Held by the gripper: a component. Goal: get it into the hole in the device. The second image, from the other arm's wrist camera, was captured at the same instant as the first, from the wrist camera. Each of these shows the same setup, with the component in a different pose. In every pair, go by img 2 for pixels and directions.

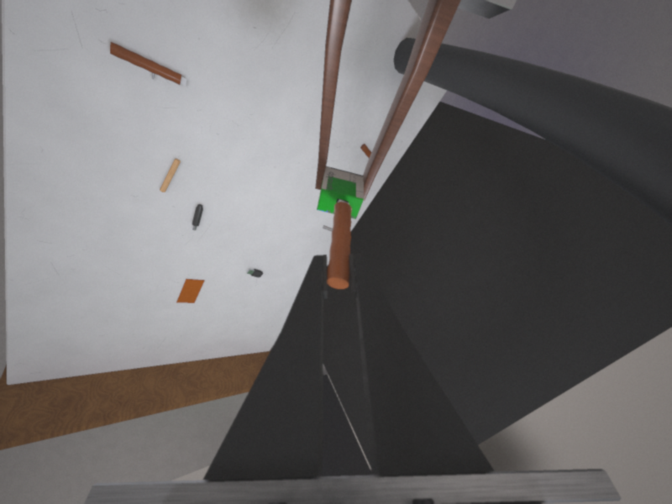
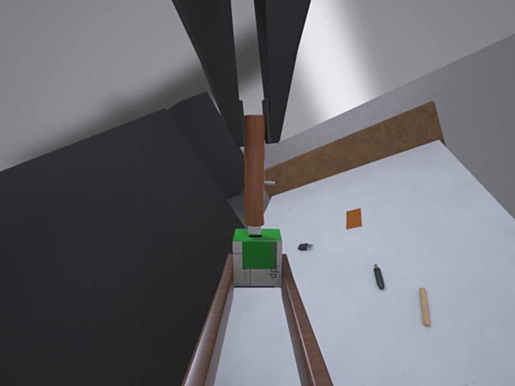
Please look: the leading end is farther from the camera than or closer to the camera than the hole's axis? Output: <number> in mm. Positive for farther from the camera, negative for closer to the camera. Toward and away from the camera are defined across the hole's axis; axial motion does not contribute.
-1.6
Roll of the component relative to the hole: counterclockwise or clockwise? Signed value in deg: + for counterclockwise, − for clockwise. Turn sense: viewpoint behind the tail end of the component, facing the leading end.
-10
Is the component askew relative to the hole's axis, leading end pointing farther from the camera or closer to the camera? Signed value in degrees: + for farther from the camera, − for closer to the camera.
0
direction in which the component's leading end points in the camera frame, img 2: [0.00, 0.97, 0.25]

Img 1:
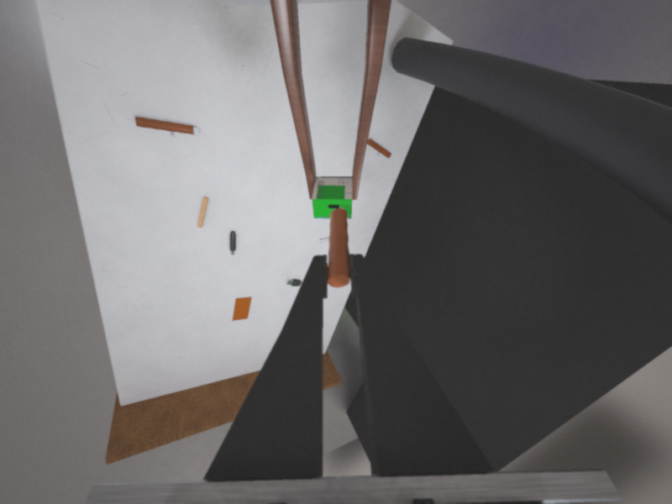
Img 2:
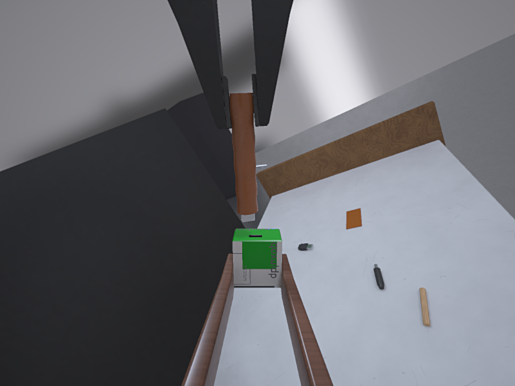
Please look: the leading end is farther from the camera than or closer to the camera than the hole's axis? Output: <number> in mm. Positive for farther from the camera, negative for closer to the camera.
-6.3
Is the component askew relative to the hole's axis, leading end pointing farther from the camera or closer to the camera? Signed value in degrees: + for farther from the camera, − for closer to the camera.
7
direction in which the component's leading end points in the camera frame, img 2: [0.04, 0.93, 0.37]
